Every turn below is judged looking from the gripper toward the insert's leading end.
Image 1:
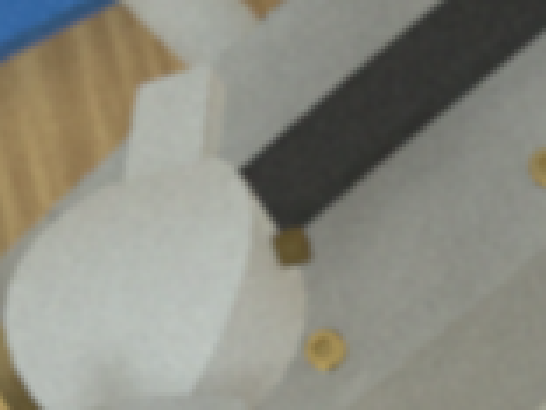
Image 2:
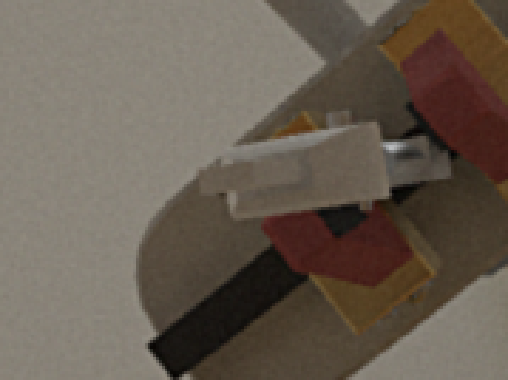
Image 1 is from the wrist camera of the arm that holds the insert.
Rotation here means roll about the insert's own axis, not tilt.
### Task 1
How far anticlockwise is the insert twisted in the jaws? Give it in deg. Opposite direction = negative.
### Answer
31

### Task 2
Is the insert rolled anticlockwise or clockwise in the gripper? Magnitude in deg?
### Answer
31° anticlockwise
